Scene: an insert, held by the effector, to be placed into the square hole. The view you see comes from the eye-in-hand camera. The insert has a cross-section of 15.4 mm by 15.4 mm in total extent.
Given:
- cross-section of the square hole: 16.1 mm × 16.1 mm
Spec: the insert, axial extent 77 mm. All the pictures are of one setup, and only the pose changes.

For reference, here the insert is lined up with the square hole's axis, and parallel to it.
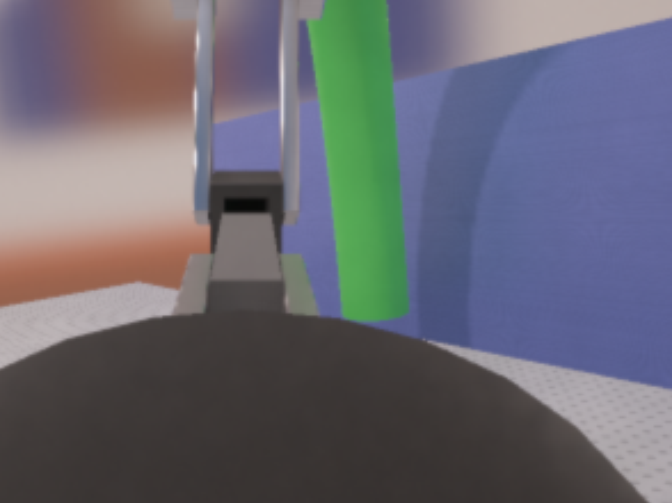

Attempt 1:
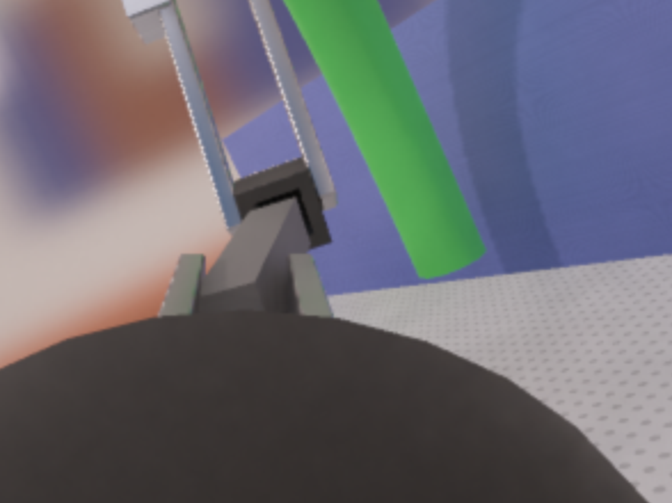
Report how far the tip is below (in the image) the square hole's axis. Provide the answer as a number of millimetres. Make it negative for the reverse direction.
0.5

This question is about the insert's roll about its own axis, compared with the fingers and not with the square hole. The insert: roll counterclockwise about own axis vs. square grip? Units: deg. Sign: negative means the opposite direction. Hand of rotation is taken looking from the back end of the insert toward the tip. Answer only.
20

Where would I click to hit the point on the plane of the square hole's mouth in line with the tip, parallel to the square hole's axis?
[278, 220]

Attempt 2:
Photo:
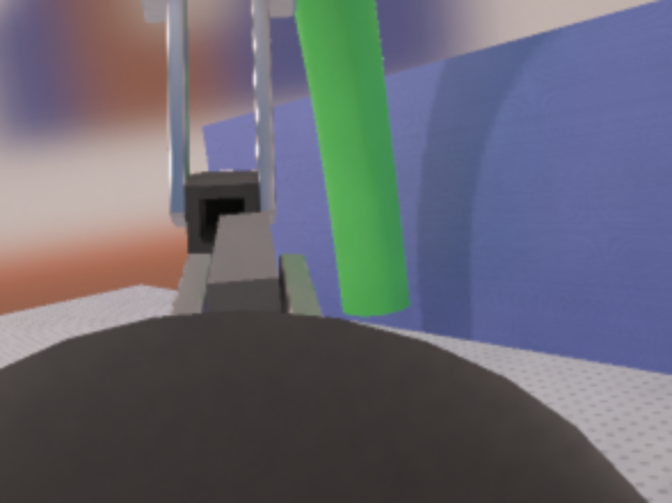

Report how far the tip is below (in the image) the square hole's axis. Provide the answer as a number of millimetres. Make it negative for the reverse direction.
-0.2

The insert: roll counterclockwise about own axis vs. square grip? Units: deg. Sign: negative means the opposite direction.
6

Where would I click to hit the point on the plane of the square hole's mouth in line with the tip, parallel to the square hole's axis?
[246, 220]

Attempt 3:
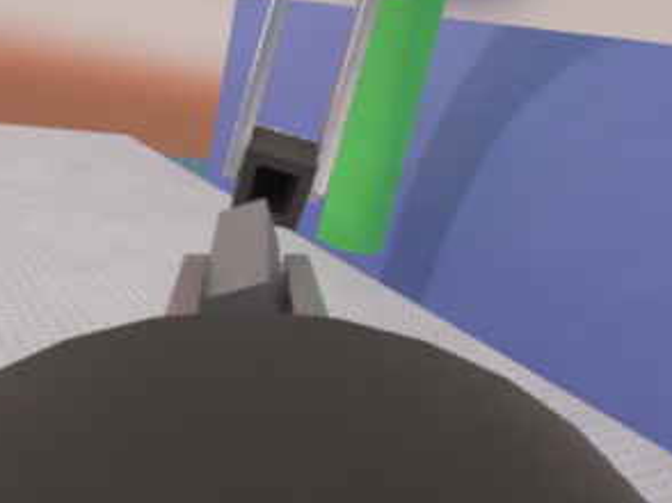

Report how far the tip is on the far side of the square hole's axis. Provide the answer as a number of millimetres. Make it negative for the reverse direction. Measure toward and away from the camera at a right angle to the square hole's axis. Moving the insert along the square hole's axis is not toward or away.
-0.7

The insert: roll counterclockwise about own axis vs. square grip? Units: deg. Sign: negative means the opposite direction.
17

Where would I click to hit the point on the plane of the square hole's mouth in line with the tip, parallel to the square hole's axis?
[254, 187]

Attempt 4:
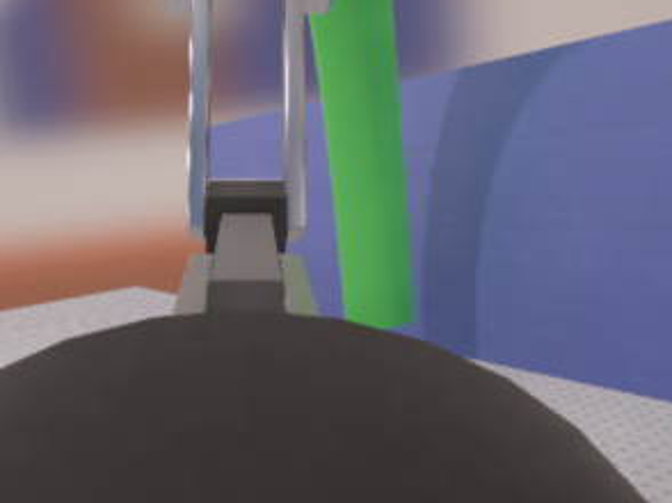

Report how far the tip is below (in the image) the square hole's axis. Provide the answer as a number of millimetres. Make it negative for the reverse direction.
0.0

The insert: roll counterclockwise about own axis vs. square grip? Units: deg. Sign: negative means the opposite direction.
0

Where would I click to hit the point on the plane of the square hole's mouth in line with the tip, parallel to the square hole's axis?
[246, 236]

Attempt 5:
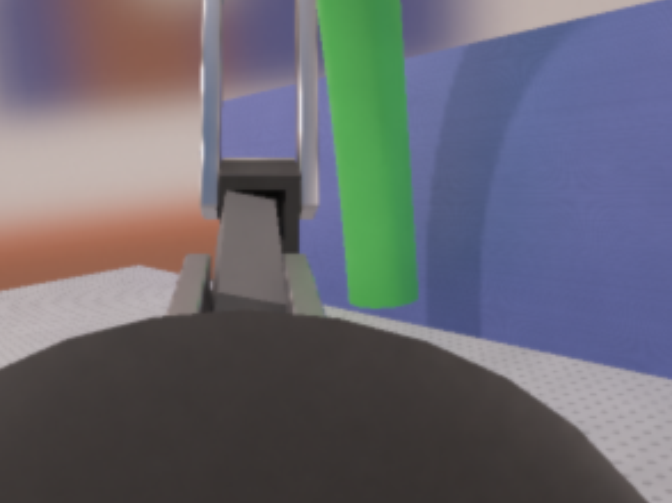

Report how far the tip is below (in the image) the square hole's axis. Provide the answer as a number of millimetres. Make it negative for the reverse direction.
0.3

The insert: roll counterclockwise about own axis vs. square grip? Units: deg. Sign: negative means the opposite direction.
-11

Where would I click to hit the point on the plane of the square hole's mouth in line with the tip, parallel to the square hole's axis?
[245, 216]

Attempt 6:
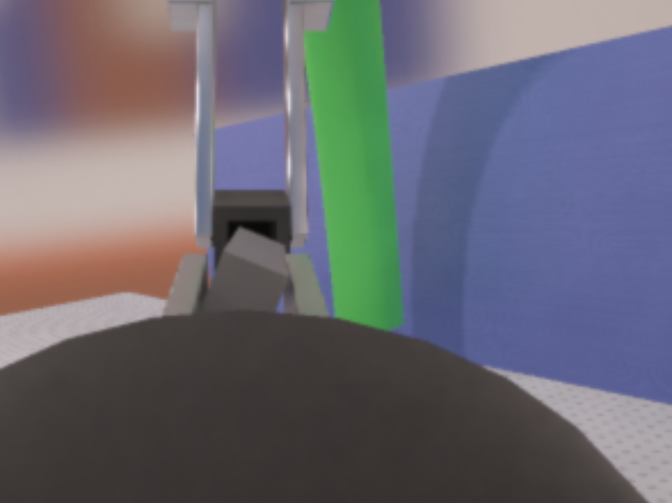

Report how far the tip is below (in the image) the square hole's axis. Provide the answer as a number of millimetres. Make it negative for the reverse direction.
2.0

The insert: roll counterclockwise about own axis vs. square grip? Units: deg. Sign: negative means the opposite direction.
-22

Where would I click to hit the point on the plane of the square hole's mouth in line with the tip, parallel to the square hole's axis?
[251, 249]

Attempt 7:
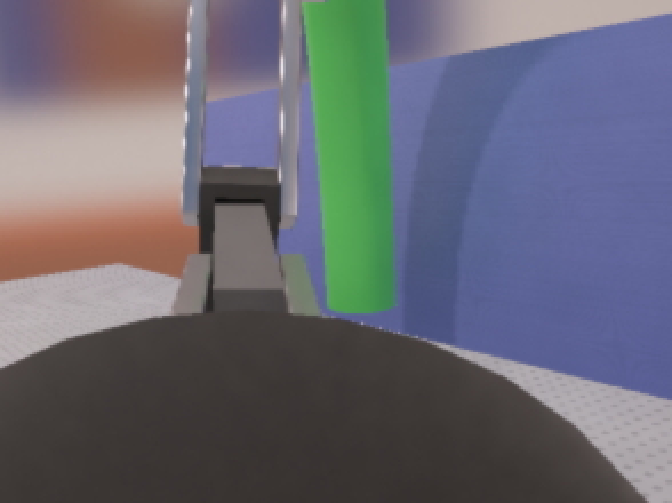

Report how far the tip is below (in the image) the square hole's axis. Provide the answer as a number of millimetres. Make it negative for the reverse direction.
0.2

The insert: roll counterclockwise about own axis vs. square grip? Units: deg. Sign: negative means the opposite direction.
0

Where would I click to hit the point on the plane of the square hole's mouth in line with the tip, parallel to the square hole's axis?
[239, 223]
